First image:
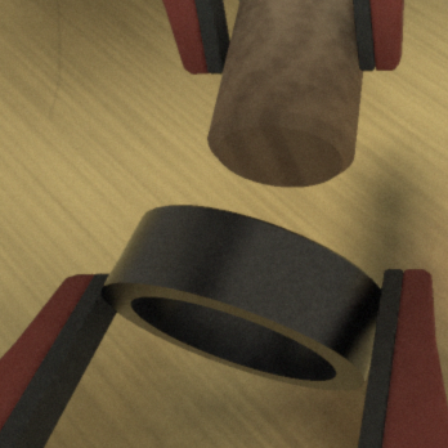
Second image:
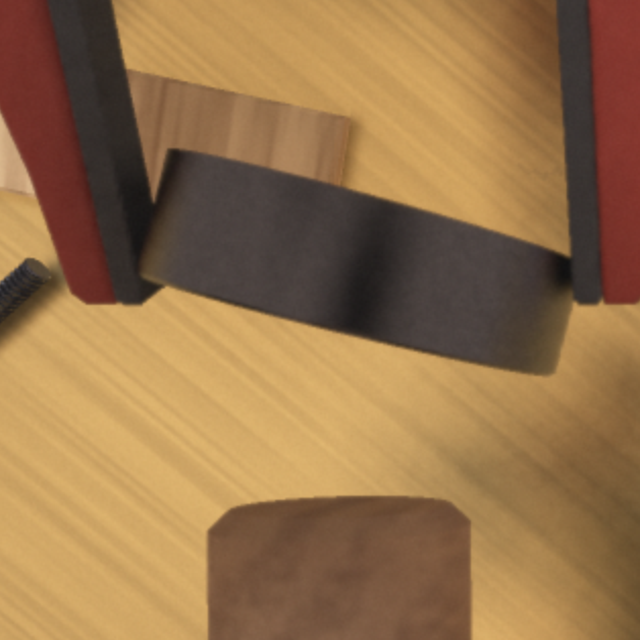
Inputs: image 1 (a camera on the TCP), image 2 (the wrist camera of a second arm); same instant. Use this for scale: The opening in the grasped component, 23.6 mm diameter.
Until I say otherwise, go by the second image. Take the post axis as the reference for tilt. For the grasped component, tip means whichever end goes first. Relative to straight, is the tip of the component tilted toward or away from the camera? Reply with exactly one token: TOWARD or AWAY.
AWAY

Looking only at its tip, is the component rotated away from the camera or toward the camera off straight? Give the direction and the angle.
Away from the camera, 5.1°

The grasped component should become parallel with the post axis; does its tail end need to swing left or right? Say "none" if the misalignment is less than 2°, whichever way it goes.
left

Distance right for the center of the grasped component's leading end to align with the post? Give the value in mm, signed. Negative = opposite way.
-1.0

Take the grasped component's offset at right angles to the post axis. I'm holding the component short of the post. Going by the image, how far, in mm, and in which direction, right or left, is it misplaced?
1.0 mm, right

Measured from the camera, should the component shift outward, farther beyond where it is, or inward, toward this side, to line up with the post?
Inward

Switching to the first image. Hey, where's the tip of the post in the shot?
(280, 158)

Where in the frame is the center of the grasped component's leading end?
(267, 267)

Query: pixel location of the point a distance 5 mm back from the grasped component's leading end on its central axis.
(249, 308)

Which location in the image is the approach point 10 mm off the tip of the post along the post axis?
(268, 234)

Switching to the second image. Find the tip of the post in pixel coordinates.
(343, 506)

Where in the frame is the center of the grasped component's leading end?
(356, 326)

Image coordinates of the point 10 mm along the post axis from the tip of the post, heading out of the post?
(342, 367)

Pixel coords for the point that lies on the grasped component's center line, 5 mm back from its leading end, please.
(373, 261)

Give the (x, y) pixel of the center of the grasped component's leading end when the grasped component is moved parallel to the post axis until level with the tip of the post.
(357, 502)

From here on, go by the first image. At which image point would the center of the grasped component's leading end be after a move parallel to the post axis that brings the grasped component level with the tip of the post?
(283, 168)
